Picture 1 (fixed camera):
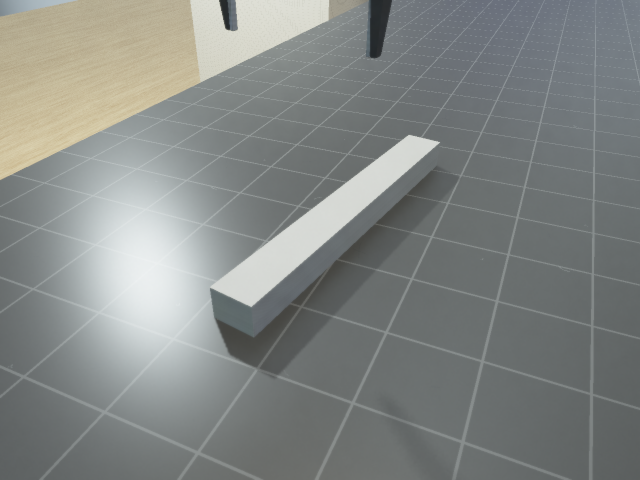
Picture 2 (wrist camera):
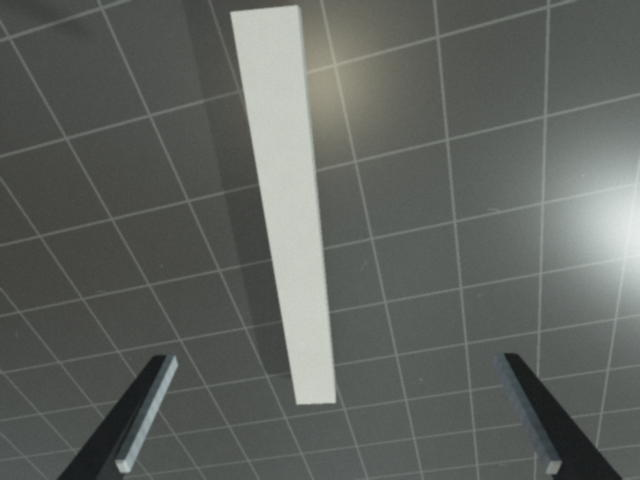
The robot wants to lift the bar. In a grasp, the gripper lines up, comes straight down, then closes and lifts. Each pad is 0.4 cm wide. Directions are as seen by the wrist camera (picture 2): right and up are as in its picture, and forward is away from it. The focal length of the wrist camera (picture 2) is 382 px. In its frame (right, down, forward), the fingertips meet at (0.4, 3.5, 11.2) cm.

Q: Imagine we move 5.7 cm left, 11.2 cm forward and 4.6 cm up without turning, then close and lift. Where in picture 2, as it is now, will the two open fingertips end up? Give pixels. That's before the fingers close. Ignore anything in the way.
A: (150, 221) and (307, 219)

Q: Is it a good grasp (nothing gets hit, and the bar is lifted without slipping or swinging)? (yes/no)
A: no

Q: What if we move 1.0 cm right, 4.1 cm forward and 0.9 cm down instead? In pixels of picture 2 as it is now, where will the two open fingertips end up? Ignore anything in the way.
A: (238, 349) and (470, 347)

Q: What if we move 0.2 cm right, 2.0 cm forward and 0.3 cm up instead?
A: (203, 333) and (471, 331)

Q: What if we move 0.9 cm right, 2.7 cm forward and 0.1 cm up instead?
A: (229, 333) and (485, 332)

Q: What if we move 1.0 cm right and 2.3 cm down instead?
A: (211, 437) and (527, 437)
